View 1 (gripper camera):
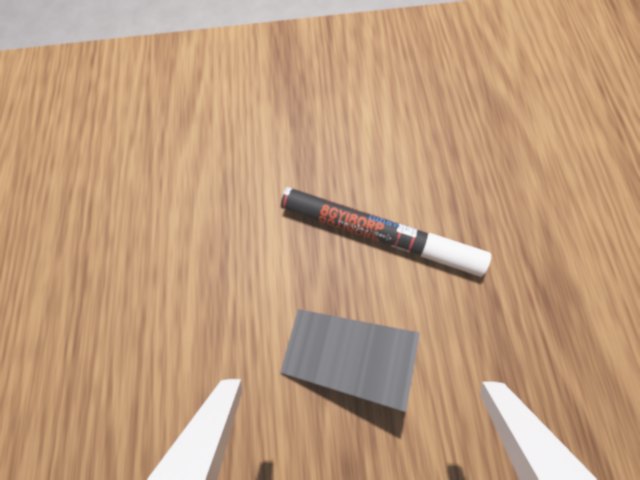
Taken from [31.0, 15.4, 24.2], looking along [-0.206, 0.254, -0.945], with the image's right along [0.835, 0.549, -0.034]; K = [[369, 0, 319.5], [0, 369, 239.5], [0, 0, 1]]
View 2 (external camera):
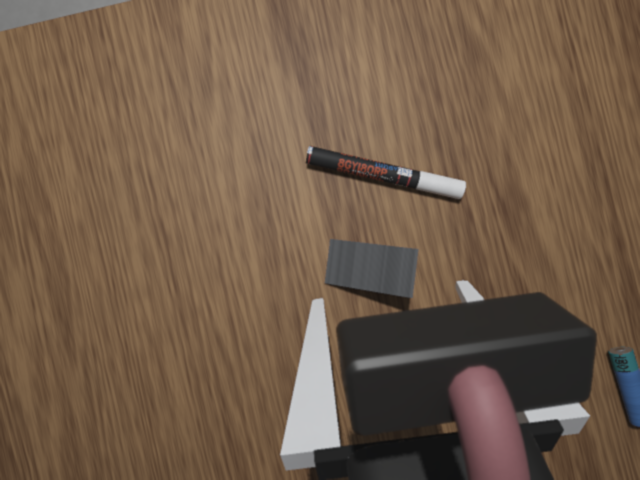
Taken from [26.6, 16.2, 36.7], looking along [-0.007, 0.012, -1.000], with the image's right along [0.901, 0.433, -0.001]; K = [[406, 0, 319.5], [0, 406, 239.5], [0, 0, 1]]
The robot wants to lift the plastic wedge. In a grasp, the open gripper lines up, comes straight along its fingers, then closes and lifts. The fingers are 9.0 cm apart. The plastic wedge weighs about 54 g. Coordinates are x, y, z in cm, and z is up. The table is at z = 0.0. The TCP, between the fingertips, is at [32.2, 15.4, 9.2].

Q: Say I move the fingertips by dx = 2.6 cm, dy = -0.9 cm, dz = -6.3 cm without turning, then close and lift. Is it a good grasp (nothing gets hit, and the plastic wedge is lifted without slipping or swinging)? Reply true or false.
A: false

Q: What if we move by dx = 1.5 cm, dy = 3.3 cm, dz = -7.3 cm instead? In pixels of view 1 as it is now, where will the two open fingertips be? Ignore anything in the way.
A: [325, 344] and [483, 345]

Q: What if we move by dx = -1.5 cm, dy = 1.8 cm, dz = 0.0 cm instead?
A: [238, 321] and [465, 322]
